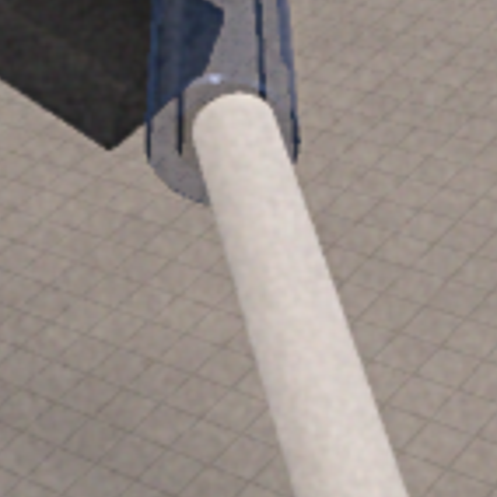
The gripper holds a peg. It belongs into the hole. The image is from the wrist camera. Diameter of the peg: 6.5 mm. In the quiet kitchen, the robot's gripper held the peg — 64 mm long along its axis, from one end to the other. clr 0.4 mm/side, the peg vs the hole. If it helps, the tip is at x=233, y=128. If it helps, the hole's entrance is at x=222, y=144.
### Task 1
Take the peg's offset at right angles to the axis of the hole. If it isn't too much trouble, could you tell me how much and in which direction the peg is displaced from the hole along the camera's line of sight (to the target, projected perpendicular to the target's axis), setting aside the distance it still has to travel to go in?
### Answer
2.0 mm toward the camera
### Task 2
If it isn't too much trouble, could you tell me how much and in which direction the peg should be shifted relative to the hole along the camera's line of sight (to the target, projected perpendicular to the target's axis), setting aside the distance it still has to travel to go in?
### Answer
2.0 mm away from the camera
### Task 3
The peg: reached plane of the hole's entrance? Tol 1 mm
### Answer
Yes
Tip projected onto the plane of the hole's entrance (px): x=233, y=122
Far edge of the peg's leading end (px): x=233, y=161
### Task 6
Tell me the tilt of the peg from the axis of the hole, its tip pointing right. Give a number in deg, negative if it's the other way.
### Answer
-10
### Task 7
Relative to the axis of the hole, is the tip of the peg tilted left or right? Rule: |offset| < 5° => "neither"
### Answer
Left
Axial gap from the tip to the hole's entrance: 0.8 mm
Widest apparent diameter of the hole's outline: 93 px
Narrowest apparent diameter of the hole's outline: 78 px
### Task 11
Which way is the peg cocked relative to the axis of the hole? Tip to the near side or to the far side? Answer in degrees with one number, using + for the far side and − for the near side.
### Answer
-5
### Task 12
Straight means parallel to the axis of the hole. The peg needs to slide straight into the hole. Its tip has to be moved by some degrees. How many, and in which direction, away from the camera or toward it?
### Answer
5 degrees, away from the camera.
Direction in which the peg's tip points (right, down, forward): [-0.18, -0.69, 0.70]
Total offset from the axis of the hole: 2.2 mm
